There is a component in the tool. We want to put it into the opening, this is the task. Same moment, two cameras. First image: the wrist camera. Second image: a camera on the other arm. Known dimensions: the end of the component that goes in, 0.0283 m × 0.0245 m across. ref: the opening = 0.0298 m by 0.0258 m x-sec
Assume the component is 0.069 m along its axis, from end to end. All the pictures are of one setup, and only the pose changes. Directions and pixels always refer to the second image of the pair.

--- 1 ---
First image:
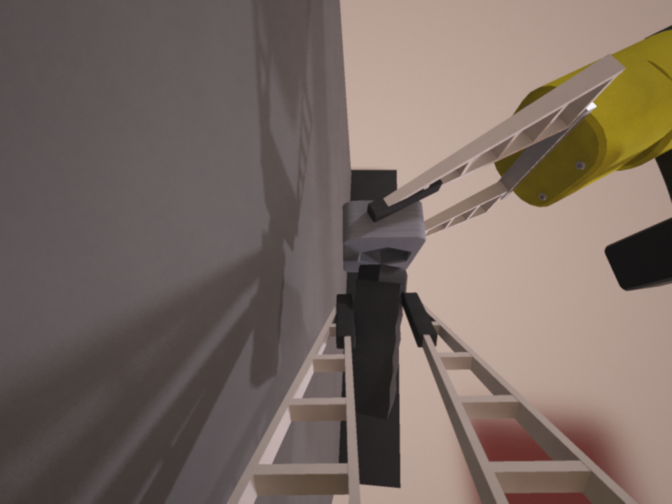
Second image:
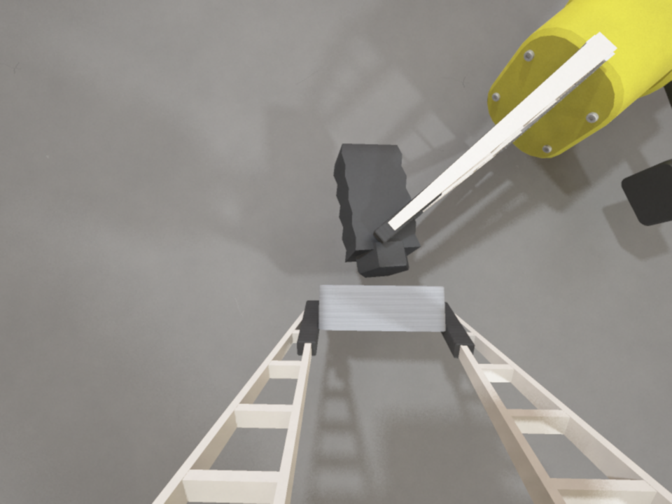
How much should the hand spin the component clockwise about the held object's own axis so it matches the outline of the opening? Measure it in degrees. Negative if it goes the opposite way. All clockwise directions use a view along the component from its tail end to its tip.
+13.6

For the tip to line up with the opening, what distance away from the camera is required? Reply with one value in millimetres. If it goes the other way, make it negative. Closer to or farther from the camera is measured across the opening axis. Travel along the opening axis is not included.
-1.0

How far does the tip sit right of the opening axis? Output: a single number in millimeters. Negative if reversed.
+2.5

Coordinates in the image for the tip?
(384, 271)

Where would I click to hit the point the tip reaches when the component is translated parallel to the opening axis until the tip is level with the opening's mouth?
(384, 286)

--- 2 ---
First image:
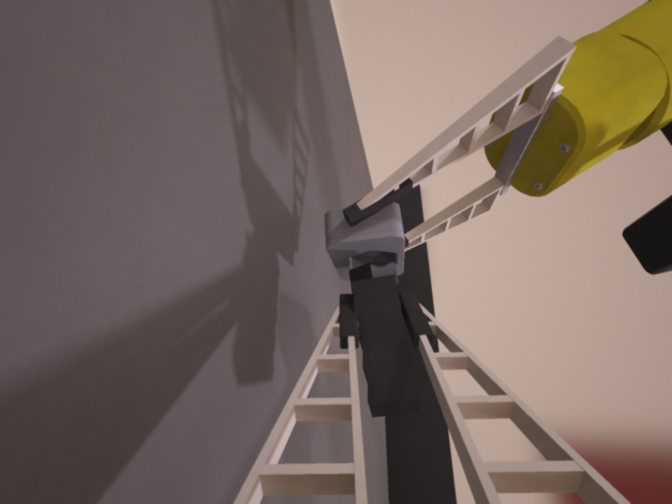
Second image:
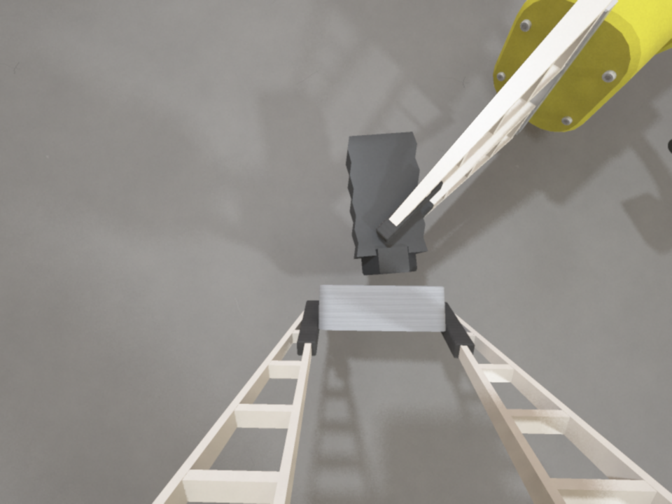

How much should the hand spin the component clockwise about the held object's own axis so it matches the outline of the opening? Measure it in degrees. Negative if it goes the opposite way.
+1.9

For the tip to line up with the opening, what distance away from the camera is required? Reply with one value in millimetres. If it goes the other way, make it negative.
-1.1

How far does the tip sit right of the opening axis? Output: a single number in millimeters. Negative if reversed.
+5.3

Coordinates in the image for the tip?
(390, 273)

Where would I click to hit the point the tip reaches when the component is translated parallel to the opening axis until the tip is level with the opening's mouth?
(390, 286)

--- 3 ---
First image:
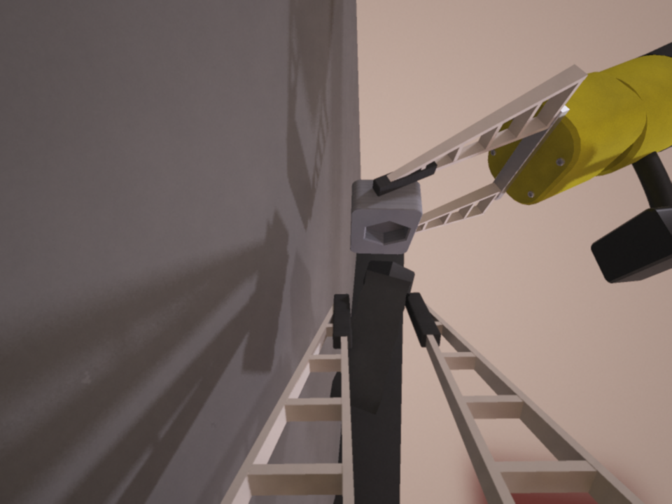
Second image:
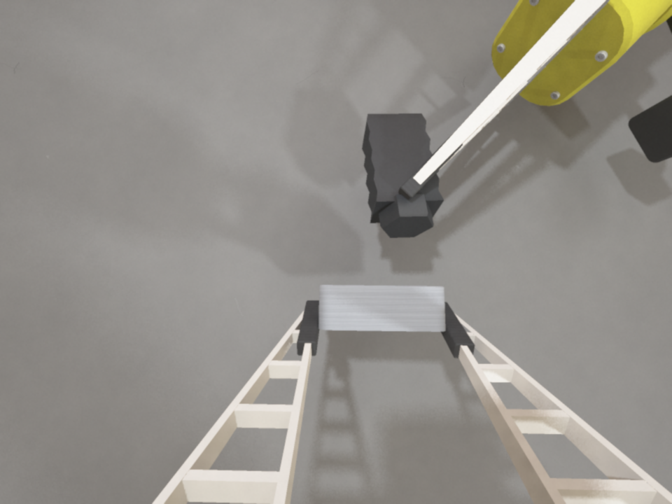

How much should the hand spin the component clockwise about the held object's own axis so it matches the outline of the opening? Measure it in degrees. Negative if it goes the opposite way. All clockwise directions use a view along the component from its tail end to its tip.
+4.0

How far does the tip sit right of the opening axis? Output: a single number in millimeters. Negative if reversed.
+14.4

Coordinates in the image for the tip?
(407, 227)

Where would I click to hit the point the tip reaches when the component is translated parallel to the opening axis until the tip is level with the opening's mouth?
(408, 286)

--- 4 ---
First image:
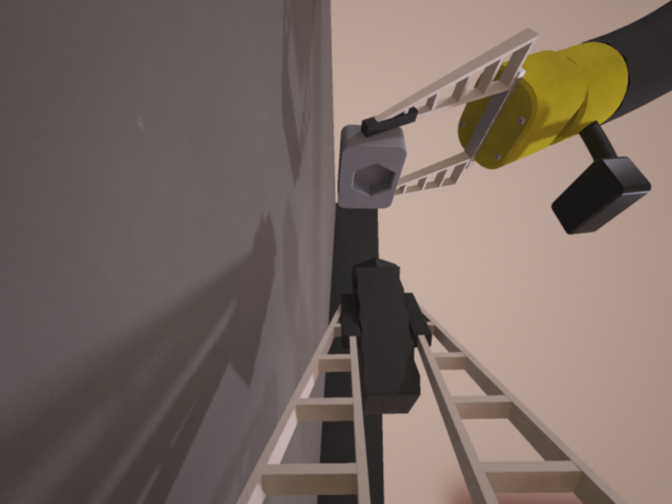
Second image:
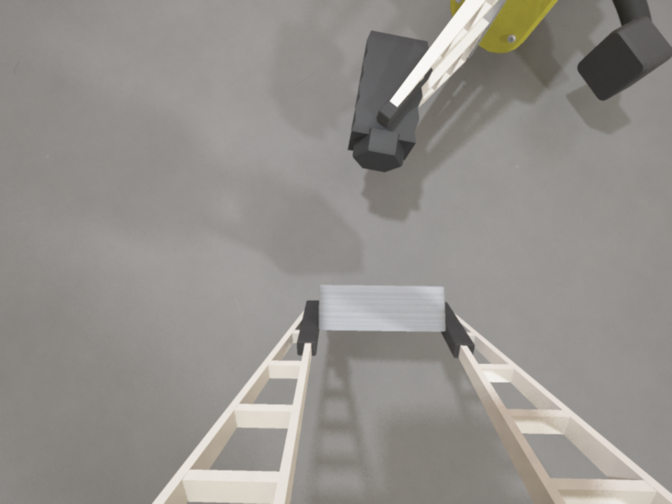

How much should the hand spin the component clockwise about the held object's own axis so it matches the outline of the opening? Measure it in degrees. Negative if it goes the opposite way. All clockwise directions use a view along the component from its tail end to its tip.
+4.0

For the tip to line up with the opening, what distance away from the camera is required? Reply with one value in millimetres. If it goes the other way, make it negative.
-4.5

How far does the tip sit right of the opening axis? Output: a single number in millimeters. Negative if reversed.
-0.9

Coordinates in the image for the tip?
(377, 162)

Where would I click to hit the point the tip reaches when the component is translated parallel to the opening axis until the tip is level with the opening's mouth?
(378, 286)

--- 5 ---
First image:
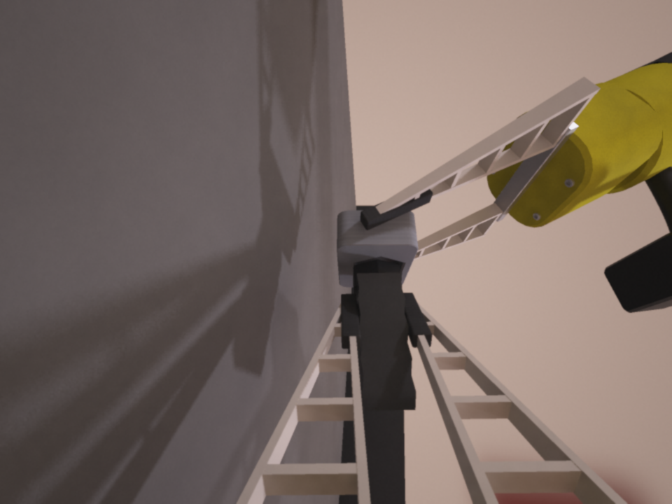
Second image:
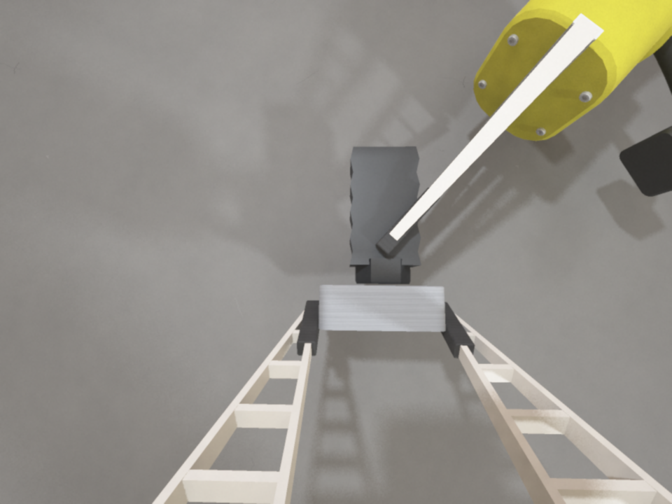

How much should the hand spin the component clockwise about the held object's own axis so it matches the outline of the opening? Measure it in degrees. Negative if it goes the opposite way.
-0.6

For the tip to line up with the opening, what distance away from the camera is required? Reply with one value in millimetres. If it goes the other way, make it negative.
-2.2

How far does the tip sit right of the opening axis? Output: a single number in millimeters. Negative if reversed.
+1.6

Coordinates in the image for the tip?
(382, 284)

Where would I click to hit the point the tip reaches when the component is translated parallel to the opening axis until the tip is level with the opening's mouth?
(382, 286)

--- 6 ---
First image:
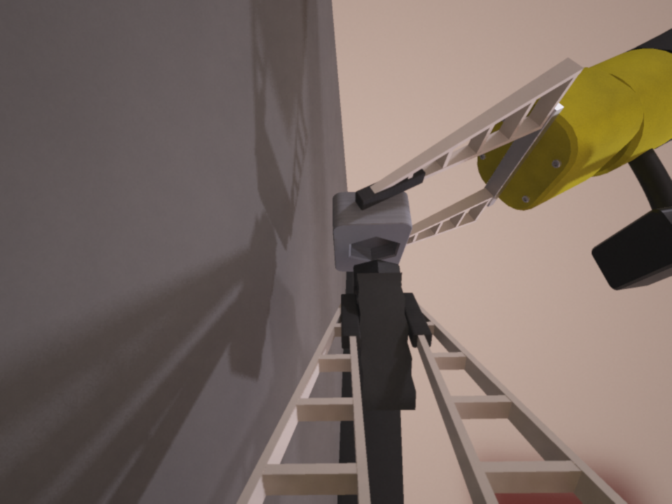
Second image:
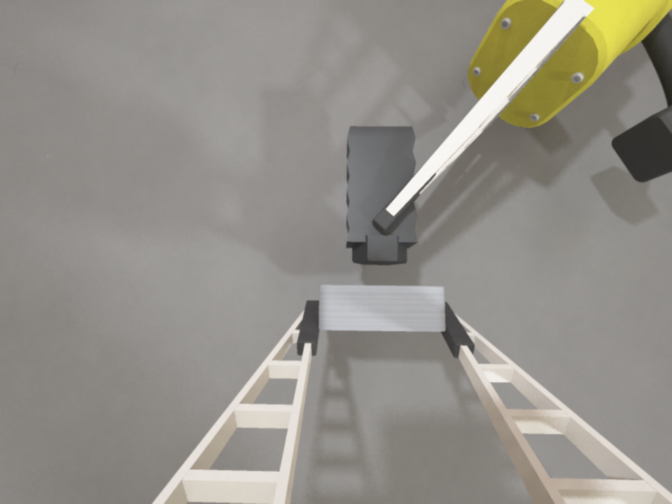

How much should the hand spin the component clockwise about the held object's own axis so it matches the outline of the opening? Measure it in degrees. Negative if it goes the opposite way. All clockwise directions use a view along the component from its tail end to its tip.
0.0

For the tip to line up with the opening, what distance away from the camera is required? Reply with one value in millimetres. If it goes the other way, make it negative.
0.0

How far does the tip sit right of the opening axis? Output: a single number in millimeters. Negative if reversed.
0.0

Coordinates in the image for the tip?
(379, 263)

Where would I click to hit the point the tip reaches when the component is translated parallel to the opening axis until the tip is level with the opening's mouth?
(379, 286)
